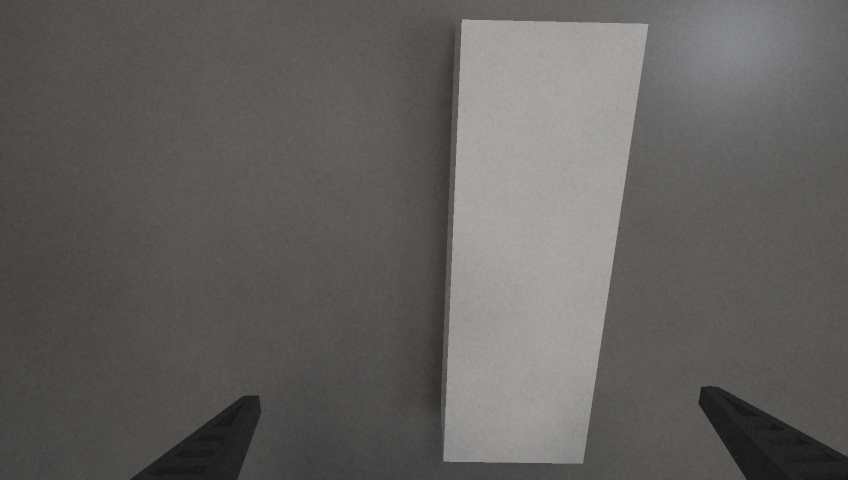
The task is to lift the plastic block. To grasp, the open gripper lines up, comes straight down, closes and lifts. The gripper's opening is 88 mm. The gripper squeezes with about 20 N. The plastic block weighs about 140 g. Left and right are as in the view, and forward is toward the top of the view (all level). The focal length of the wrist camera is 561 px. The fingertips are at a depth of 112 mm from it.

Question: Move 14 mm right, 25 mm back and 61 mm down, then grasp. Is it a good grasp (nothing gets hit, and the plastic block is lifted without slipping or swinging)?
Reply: Yes

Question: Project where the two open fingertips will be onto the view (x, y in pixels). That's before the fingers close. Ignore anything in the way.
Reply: [364, 351] and [641, 345]
